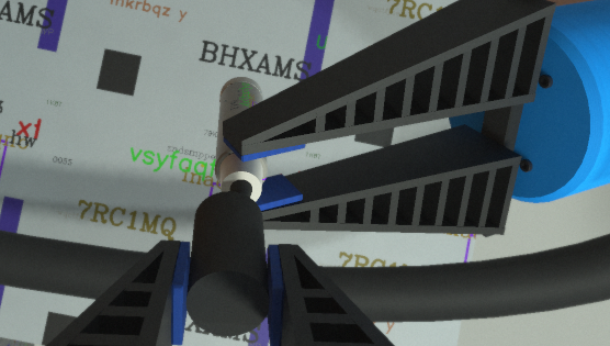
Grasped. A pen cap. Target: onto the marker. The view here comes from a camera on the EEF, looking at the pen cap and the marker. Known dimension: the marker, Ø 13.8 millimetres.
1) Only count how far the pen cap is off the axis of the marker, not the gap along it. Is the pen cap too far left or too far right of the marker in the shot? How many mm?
Left, 3.5 mm
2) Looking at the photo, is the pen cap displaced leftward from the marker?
Yes
